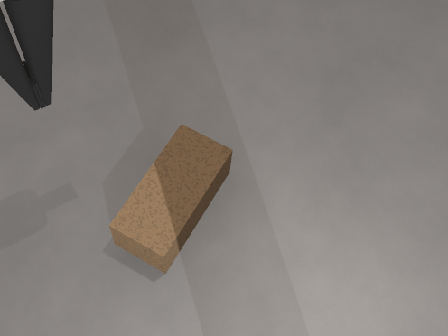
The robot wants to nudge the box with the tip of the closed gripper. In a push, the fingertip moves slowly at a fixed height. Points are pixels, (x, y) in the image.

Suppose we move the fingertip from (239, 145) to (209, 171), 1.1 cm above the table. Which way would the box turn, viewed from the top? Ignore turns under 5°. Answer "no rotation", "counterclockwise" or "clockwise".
no rotation
